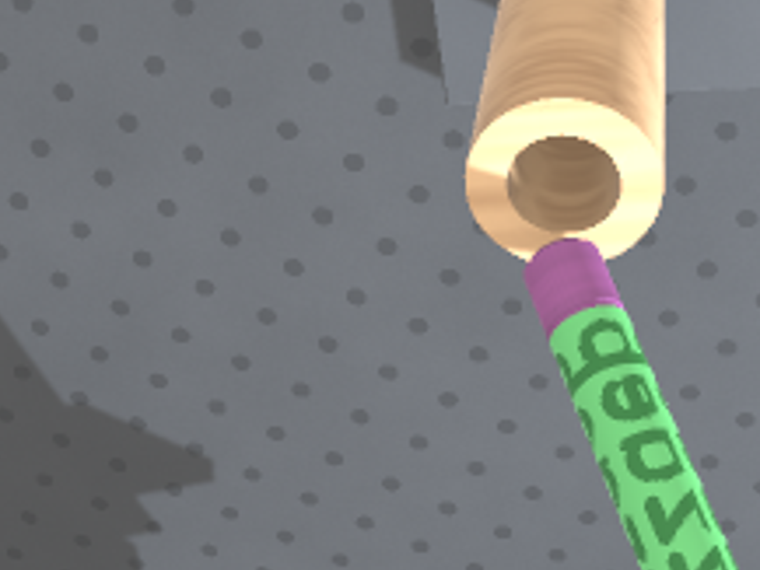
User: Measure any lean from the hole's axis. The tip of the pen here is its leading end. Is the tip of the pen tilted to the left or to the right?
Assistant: The tip is tilted to the left.

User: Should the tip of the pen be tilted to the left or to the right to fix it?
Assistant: The tip should be tilted to the right.

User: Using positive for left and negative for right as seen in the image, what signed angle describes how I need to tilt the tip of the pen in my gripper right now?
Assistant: -23.0°

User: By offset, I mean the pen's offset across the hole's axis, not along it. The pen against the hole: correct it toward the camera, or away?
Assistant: toward the camera

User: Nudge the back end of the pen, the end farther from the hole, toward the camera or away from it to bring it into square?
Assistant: Toward the camera

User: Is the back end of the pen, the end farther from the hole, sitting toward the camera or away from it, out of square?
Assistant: Away from it

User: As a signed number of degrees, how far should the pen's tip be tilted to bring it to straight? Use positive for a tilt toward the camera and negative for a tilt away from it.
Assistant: -19.6°
